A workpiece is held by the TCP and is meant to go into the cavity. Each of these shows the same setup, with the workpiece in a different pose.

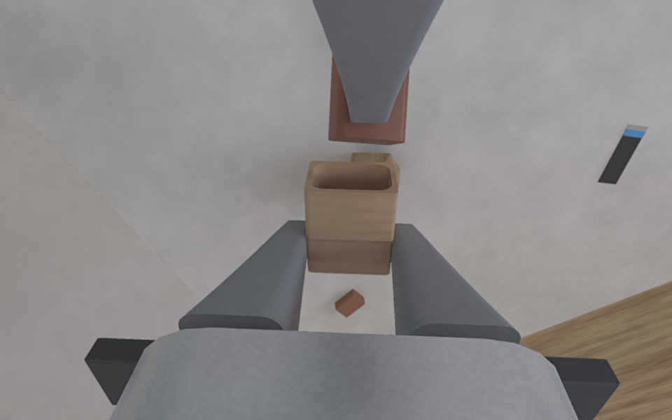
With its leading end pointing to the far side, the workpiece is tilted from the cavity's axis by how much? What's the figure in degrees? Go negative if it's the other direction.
-28.6
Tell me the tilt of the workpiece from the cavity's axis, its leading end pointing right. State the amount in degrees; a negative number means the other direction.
-0.9
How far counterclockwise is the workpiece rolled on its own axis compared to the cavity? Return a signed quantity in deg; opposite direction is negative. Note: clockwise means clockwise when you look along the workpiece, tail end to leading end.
16.8
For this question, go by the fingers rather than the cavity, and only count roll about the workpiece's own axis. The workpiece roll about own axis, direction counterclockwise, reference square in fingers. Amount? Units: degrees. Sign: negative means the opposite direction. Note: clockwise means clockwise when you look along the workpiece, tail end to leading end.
15.7
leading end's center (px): [365, 141]
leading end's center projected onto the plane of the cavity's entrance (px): [364, 173]
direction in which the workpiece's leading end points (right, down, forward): [-0.05, 1.00, 0.08]
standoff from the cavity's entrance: 9.9 mm

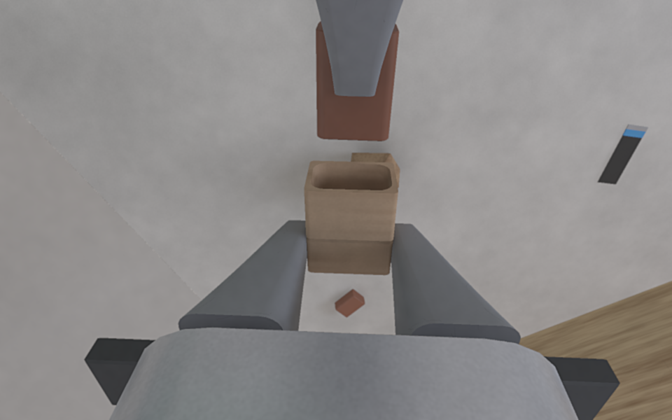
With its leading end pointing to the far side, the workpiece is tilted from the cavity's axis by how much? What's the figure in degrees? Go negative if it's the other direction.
2.3
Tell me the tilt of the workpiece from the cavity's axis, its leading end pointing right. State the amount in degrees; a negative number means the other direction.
-0.7
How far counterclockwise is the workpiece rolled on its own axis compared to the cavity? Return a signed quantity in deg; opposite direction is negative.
0.0
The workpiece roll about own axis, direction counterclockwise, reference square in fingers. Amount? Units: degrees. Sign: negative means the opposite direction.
0.0
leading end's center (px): [352, 131]
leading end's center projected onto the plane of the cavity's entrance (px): [351, 168]
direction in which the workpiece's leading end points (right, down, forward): [-0.02, 0.82, 0.58]
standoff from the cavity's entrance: 11.7 mm

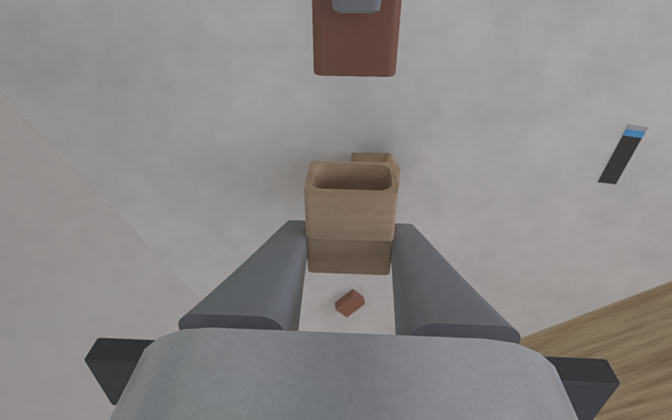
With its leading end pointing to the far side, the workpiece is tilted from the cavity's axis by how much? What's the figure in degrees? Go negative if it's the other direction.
0.0
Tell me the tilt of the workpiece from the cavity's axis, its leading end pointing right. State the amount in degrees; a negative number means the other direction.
0.0
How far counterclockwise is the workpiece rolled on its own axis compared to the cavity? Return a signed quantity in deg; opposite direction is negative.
0.0
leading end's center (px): [354, 70]
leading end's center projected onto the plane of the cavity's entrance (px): [351, 175]
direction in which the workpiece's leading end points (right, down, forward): [-0.01, 0.84, 0.55]
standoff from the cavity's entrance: 29.2 mm

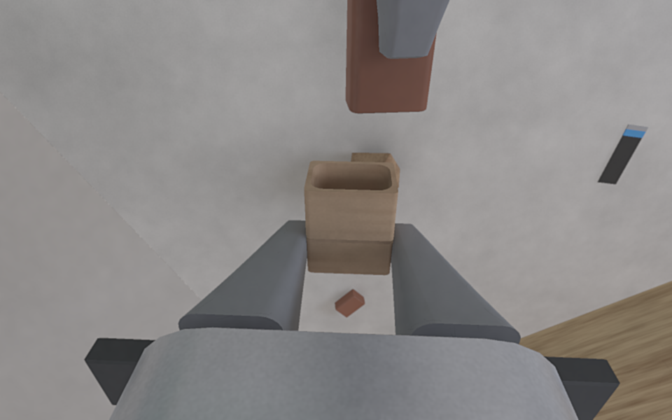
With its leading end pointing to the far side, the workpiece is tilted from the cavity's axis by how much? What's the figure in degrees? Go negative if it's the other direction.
0.0
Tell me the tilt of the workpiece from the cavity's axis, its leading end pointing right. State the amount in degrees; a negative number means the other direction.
0.0
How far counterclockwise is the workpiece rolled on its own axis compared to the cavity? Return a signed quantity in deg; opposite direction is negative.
8.5
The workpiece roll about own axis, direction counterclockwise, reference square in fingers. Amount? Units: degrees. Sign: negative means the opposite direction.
-4.8
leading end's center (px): [384, 104]
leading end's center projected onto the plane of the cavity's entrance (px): [379, 176]
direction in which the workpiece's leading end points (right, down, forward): [-0.01, 0.84, 0.55]
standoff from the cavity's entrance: 20.7 mm

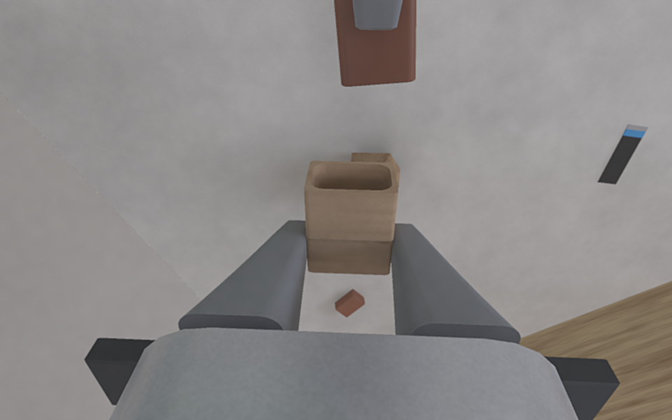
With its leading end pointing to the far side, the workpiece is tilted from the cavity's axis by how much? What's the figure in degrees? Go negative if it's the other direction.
-0.4
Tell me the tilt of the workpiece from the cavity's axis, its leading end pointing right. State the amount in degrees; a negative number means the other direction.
5.8
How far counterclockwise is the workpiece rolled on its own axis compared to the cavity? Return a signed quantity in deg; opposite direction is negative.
-1.8
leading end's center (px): [377, 78]
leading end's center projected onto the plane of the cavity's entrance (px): [372, 162]
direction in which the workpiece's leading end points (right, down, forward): [0.10, 0.84, 0.53]
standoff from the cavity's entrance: 24.9 mm

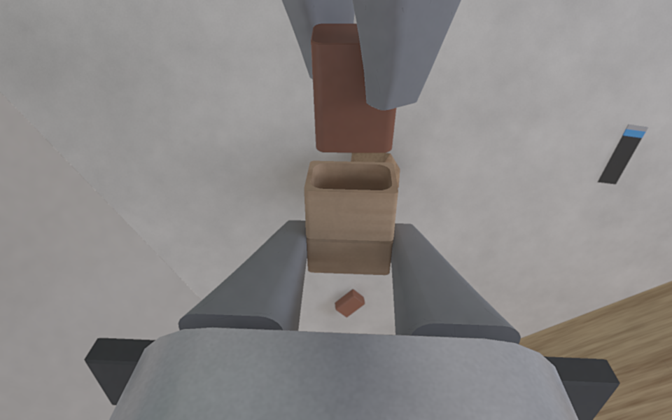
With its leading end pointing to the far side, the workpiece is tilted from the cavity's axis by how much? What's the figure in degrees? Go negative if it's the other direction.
9.9
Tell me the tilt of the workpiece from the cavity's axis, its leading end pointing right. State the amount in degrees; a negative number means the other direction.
0.1
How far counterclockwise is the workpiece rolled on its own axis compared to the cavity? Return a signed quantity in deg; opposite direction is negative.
1.6
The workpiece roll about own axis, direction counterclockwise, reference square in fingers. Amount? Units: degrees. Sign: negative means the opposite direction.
-31.7
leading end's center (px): [353, 139]
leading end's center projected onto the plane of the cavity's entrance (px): [352, 181]
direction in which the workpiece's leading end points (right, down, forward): [0.00, 0.73, 0.68]
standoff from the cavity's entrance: 12.4 mm
